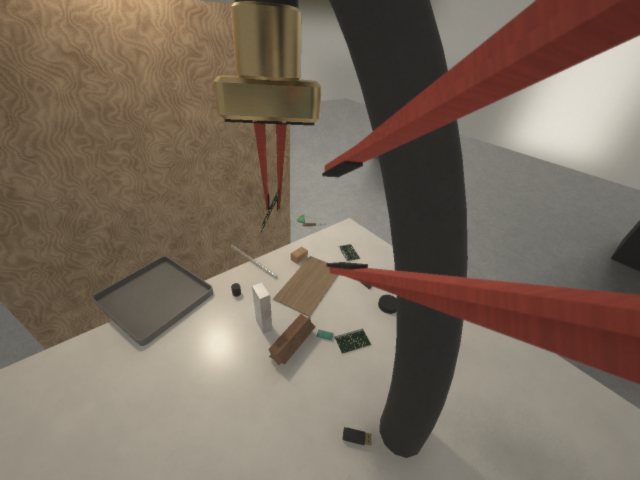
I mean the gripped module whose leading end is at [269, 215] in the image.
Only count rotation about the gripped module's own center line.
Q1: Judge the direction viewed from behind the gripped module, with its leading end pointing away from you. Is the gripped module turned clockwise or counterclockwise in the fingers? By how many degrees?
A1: counterclockwise, 25 degrees
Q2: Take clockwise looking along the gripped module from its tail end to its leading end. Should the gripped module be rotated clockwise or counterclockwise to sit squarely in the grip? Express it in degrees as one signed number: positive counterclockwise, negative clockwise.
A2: -25
